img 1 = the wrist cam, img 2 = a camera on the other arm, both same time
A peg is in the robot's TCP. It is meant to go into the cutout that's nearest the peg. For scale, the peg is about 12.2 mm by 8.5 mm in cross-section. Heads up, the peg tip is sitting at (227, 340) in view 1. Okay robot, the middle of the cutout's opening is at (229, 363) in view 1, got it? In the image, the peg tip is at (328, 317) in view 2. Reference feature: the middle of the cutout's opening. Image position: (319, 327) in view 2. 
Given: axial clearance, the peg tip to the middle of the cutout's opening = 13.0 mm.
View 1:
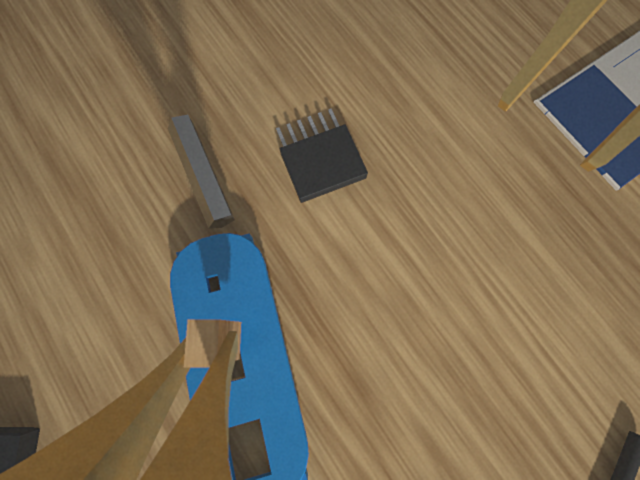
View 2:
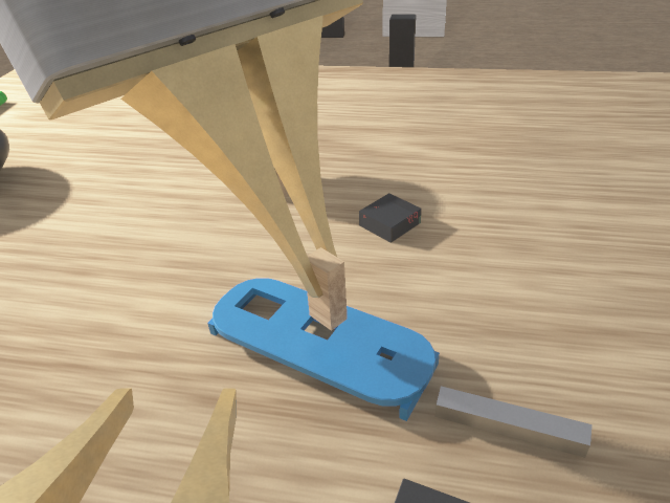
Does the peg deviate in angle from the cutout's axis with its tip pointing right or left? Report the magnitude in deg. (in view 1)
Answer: 0°
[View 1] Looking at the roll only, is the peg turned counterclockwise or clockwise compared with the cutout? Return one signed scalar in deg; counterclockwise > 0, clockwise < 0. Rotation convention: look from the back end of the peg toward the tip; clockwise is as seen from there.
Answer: -15
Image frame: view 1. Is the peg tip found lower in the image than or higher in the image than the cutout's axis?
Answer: higher
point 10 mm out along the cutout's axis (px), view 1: (222, 365)
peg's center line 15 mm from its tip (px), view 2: (326, 288)
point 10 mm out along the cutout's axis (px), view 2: (318, 309)
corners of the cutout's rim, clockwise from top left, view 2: (312, 314), (339, 324), (327, 340), (300, 329)
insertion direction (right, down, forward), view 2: [0.05, 0.79, 0.62]
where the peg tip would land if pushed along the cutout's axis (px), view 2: (330, 340)
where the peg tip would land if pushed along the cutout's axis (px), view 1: (236, 339)
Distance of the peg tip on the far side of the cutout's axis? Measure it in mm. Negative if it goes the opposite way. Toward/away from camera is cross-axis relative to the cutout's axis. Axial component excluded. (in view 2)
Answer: -7.8
